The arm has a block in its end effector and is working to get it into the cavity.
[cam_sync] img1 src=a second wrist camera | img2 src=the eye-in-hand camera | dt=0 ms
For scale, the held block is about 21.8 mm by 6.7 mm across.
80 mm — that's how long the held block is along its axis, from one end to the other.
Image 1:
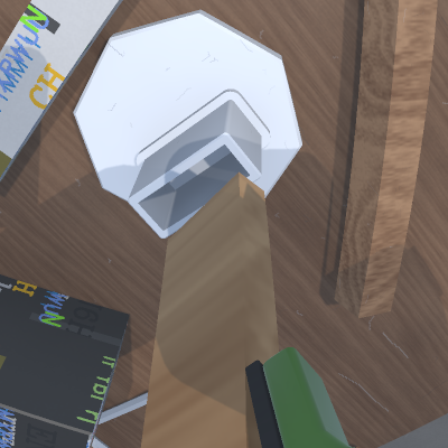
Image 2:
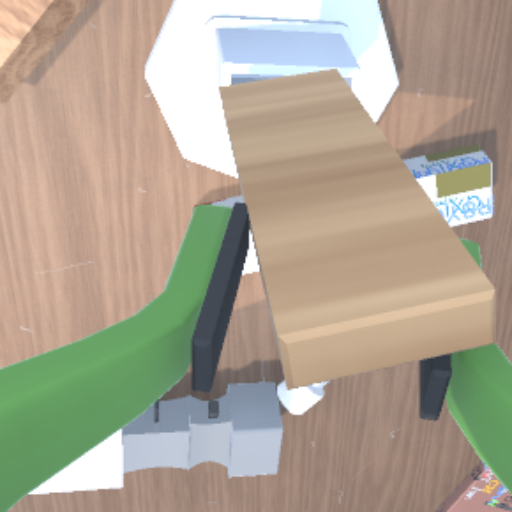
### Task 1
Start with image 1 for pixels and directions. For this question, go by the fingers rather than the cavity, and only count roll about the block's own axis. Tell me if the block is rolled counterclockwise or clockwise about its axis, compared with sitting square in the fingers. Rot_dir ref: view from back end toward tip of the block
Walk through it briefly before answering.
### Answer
Across its tip, its midline runs from (204, 207) to (224, 221)
Square in the fingers, that would run from (206, 205) to (222, 223)
So it's rolled about 14° counterclockwise
Final answer: Counterclockwise

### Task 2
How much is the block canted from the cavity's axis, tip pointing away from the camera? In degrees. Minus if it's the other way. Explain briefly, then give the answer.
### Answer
If it were straight, the block would be seen about 31° from end-on
It's seen about 36° from end-on
Its back end leans 36 - 31 = 5° farther from the camera, so its tip points closer to the camera
Final answer: -5

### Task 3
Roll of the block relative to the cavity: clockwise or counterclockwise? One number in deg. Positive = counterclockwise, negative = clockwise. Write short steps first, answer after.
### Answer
Across its tip, its midline runs from (204, 207) to (224, 221)
Matched to the cavity, that would run from (206, 205) to (222, 222)
So it's rolled about 11° counterclockwise
Final answer: +11

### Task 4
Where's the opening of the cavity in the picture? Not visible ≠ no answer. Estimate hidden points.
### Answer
(192, 189)

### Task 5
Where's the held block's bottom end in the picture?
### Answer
(214, 214)

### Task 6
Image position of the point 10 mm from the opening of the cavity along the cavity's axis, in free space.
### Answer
(187, 213)

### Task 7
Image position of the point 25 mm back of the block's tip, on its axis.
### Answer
(212, 301)

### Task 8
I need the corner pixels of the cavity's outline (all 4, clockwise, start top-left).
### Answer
(137, 202), (224, 144), (250, 175), (163, 231)

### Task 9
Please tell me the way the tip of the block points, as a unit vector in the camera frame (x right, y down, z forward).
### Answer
[0.08, -0.49, 0.87]

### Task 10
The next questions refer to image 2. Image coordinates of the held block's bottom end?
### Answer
(280, 93)

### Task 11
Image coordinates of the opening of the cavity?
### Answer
(291, 96)

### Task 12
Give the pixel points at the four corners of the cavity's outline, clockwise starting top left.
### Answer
(231, 73), (352, 78), (347, 118), (229, 115)

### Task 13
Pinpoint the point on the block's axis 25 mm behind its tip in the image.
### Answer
(301, 141)

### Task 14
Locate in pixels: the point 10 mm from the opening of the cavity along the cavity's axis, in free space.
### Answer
(298, 118)

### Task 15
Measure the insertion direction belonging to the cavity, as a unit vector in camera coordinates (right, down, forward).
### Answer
[-0.22, -0.55, 0.81]

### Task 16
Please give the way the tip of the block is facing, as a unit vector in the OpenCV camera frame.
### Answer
[-0.24, -0.45, 0.86]

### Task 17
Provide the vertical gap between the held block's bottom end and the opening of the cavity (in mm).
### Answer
8.2

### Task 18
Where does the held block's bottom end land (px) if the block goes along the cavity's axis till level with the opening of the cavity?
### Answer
(274, 76)

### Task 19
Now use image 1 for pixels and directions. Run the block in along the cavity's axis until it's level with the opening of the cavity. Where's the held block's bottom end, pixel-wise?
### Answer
(217, 194)
